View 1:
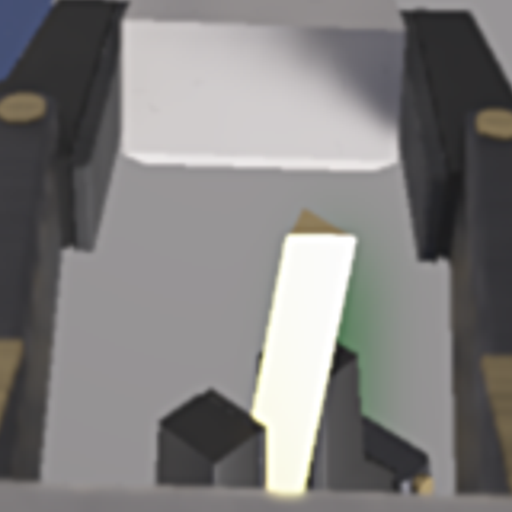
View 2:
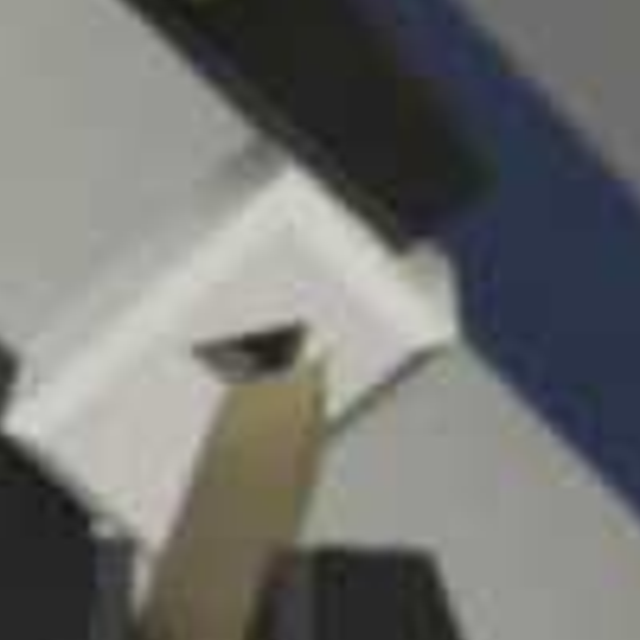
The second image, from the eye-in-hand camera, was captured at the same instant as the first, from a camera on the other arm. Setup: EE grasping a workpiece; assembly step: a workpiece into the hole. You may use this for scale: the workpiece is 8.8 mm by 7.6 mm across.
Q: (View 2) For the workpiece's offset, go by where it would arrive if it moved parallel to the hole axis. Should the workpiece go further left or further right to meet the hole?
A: left

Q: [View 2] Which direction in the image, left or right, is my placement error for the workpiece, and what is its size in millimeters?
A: Right, 2.7 mm

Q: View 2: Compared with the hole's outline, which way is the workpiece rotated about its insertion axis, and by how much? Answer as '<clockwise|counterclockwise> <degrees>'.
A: counterclockwise 14

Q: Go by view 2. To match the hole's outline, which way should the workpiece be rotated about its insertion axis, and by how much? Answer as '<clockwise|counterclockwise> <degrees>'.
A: clockwise 14

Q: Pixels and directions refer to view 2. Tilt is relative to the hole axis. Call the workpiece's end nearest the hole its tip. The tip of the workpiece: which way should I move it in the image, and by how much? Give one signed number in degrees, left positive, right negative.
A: 7°

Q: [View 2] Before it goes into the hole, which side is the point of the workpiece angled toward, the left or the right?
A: It's angled toward the right.

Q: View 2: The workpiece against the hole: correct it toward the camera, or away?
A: away

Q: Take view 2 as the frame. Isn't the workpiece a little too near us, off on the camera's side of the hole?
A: Yes

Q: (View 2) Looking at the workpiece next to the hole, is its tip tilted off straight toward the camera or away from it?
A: Its tip is tilted off toward the camera.
